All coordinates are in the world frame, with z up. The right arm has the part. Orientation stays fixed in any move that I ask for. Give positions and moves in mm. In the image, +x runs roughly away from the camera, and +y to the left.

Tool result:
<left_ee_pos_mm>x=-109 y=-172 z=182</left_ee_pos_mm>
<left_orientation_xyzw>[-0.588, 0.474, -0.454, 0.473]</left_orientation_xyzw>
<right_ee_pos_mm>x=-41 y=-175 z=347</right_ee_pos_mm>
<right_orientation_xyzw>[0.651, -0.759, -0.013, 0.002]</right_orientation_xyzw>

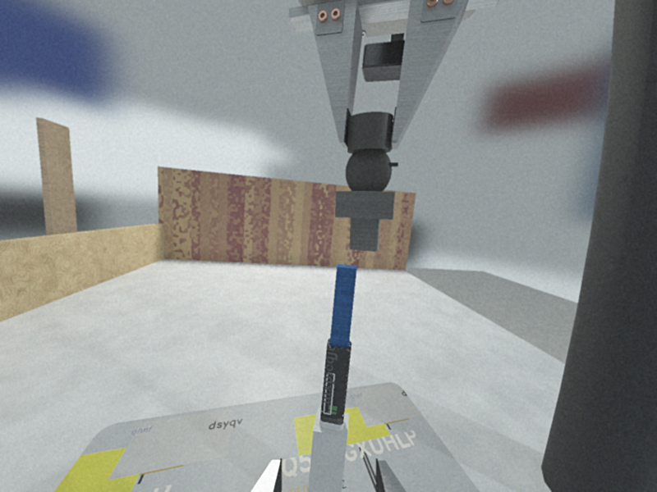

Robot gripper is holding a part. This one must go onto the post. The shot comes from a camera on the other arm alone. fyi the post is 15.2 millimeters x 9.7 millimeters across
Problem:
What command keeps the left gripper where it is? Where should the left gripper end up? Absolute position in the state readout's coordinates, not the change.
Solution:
x=-109 y=-172 z=182
